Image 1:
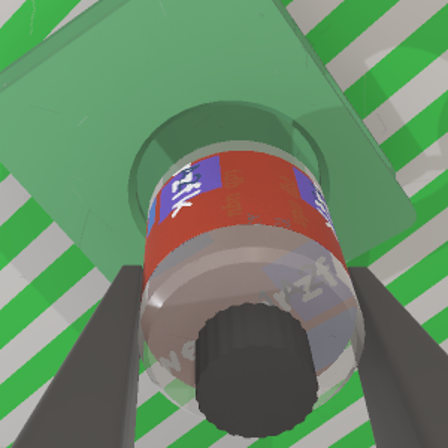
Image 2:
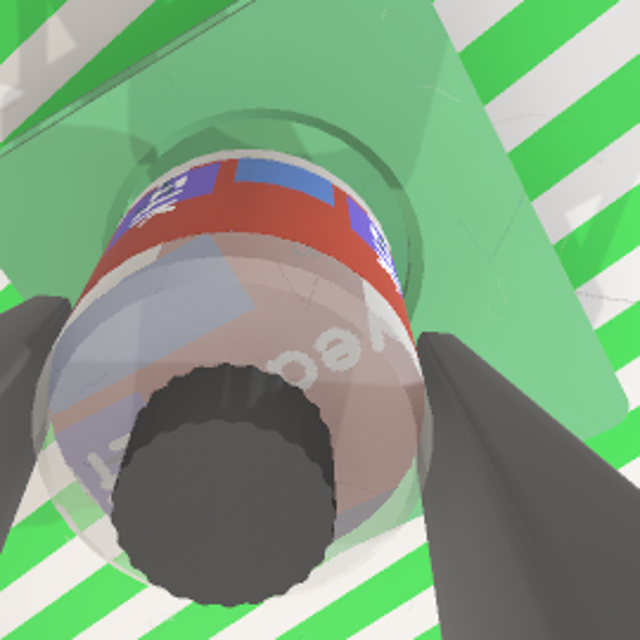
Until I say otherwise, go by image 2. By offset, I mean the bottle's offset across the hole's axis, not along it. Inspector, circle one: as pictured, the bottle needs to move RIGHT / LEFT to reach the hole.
Right
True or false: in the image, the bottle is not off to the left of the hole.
False
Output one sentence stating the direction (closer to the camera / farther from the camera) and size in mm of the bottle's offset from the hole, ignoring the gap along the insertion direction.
The bottle is 0.8 mm closer to the camera.
